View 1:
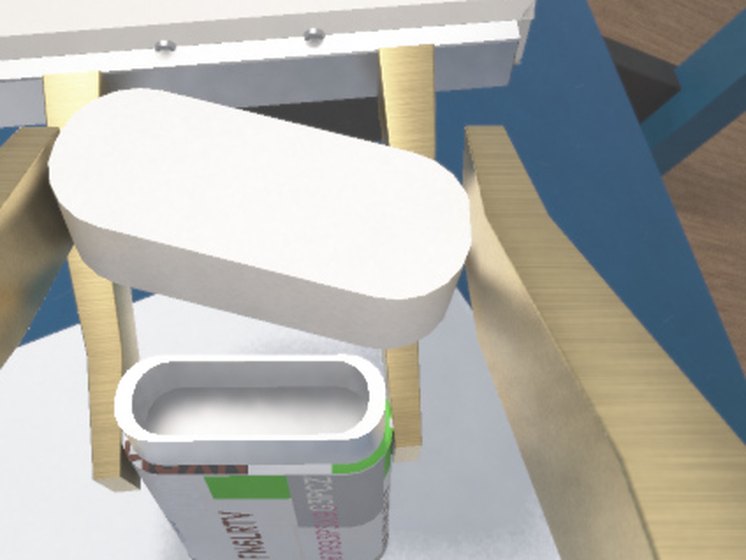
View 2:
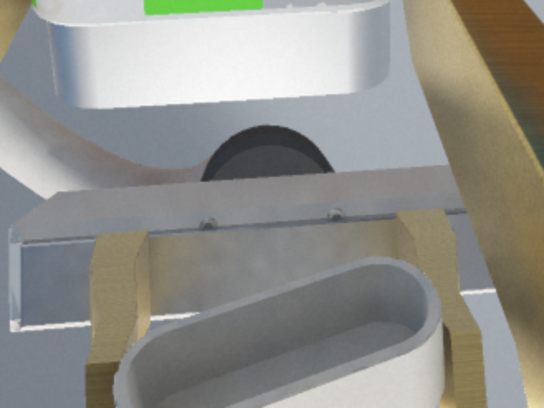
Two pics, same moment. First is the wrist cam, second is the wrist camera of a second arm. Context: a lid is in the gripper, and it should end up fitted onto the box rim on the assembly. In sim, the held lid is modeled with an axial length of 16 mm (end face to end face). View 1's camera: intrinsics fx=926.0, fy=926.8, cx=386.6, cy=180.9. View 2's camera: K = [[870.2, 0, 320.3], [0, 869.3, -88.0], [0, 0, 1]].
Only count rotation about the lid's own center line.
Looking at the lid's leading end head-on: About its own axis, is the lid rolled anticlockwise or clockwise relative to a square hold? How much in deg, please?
14° anticlockwise
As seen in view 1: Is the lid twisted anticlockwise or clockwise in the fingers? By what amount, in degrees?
14° clockwise
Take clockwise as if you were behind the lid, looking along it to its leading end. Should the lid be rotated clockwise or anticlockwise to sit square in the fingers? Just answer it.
anticlockwise
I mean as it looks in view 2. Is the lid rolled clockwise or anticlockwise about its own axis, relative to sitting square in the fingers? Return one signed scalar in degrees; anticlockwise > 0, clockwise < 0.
14
